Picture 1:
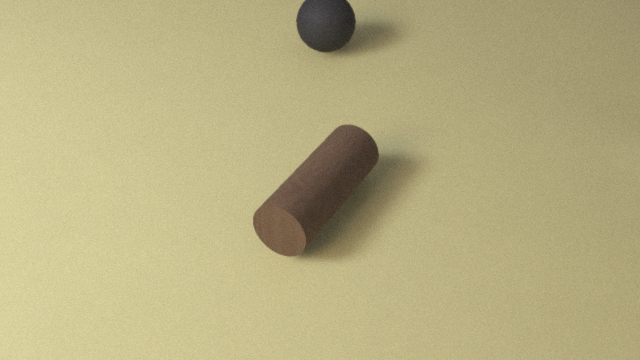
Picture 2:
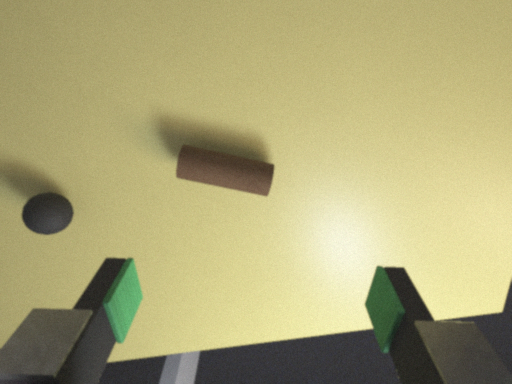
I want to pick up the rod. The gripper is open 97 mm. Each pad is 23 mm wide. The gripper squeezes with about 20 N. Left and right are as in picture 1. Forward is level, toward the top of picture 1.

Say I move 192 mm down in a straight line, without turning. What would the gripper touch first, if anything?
Nothing
